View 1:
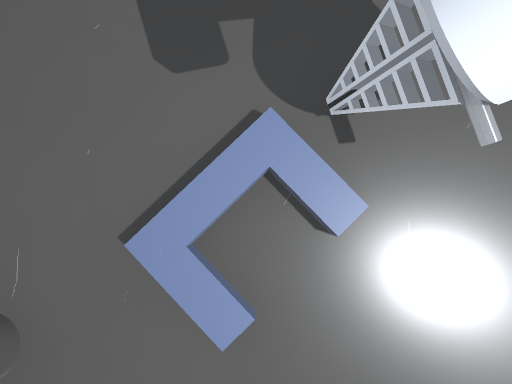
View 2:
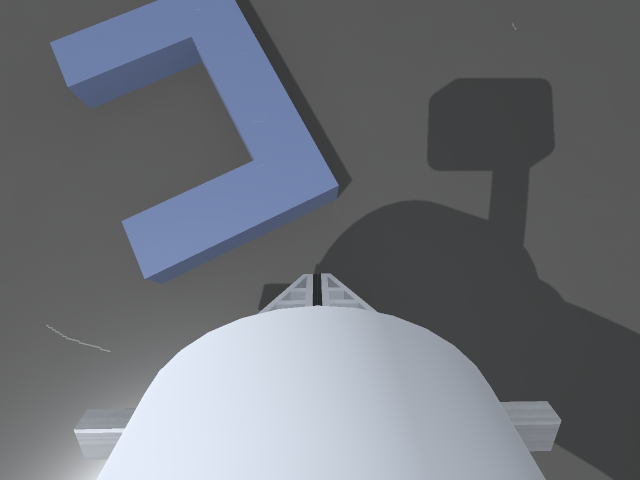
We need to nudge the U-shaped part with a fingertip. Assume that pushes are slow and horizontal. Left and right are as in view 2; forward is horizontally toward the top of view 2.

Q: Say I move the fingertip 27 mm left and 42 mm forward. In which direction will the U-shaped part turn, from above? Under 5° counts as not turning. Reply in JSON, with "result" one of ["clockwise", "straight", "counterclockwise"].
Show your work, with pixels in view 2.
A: The push goes from (317, 278) to (252, 179).
In view 2, it goes mostly up.
The center of mass is at (210, 113).
The push's line passes through the center of mass.
Pushing up, through the center of mass, slides it with almost no turn.
Answer: {"result": "straight"}

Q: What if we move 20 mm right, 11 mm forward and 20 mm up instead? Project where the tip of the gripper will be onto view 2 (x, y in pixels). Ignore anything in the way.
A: (373, 240)

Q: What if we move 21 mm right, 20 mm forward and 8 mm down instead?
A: (366, 234)

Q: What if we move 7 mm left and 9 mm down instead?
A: (301, 281)

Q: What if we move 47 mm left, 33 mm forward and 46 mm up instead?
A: (156, 146)
